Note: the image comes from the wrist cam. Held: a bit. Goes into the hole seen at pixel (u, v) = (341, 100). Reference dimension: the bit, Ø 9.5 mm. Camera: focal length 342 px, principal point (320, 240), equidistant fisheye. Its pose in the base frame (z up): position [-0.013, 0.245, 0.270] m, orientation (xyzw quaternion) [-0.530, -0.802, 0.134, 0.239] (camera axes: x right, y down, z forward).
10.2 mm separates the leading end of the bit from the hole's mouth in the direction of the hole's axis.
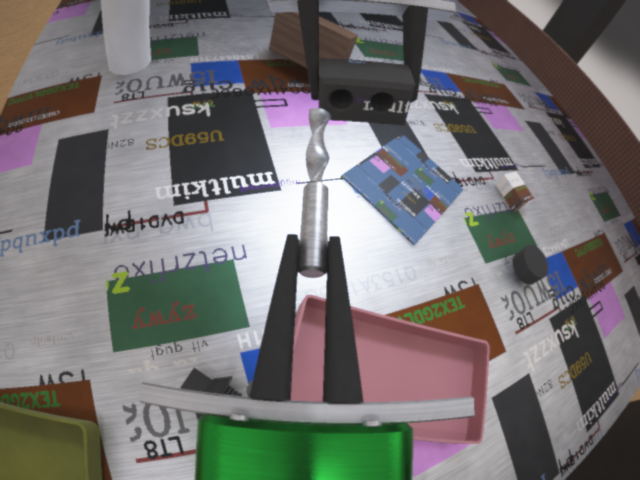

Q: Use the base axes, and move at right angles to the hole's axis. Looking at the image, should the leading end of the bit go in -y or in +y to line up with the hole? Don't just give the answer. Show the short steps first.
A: Move right ≈ 9.4 mm, along [-0.30, 0.92, 0.27]
Move away from the camera ≈ 1.0 mm, along [-0.05, 0.26, -0.96]
y: 9.4 × 0.92 + 1.0 × 0.26 = 8.9 mm
Answer: +y
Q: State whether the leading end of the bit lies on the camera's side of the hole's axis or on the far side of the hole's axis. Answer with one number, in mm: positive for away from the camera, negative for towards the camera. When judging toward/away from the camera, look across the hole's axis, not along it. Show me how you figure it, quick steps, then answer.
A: Leading end at (319, 112), hole at (341, 100)
Gap along the axis ≈ 10.2 mm
Pushed straight in, it lands at (320, 98)
Its miss has a component of 1.7 px towards the camera
Scale that way ≈ 1.76 px/mm
Offset = 1.7 / 1.76 = 1.0 mm
Answer: -1.0
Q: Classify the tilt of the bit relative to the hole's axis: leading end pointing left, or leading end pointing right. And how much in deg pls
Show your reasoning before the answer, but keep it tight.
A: Leading end at (319, 112)
50 mm back along its center line: (315, 210)
If it were straight, that would be at (316, 204)
The difference has a component of 2.1 px left
At about 2.94 px/mm, that's 2.1 / 2.94 = 0.7 mm
Its rear end leans asin(0.7 / 50) = 1° that way, so its leading end points right
Answer: Right, 1°
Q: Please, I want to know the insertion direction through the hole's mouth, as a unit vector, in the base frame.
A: [-0.95, -0.30, -0.03]
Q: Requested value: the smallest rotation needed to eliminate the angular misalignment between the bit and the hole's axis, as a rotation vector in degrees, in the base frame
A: [1, -4, 0]
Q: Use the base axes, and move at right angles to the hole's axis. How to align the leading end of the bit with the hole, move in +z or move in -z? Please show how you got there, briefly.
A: Move right ≈ 9.4 mm, along [-0.30, 0.92, 0.27]
Move away from the camera ≈ 1.0 mm, along [-0.05, 0.26, -0.96]
z: 9.4 × 0.27 + 1.0 × -0.96 = 1.6 mm
Answer: +z
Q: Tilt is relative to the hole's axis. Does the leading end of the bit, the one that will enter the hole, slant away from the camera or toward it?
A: toward
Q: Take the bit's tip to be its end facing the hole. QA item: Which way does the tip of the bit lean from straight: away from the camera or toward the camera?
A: The tip leans 4° toward the camera.
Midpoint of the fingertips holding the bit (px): (313, 242)
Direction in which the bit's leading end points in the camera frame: [0.03, -0.89, 0.45]
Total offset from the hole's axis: 9.5 mm
